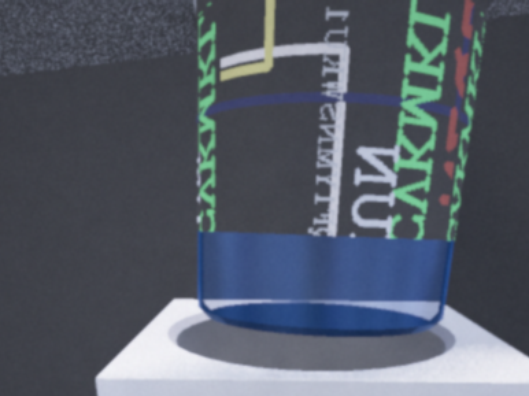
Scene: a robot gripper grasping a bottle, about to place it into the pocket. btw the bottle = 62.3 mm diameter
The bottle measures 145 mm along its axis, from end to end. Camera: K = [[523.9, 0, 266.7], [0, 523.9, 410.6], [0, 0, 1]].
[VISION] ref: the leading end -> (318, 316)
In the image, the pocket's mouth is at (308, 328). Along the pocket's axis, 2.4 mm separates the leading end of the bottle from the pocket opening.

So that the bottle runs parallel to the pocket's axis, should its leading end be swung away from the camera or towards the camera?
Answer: Away
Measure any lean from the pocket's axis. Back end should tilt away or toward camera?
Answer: toward
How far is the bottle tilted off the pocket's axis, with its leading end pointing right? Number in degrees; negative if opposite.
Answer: -1
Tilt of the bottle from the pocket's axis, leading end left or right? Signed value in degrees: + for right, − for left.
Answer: -1
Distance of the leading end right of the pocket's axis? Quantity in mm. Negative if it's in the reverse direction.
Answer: 2.2
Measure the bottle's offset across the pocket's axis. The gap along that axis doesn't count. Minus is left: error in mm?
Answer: 2.2 mm
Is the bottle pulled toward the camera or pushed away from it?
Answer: pushed
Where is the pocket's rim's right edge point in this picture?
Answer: (443, 332)
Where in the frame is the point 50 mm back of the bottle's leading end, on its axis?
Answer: (332, 99)
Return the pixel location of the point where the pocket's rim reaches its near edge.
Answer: (306, 368)
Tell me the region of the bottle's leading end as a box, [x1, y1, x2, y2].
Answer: [206, 302, 432, 337]
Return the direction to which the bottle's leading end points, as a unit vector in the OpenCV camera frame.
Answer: [-0.03, 0.95, 0.32]
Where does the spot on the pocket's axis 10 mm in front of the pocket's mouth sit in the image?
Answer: (310, 289)
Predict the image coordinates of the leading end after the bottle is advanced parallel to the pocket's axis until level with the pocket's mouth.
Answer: (317, 325)
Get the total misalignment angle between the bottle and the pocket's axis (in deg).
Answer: 4°
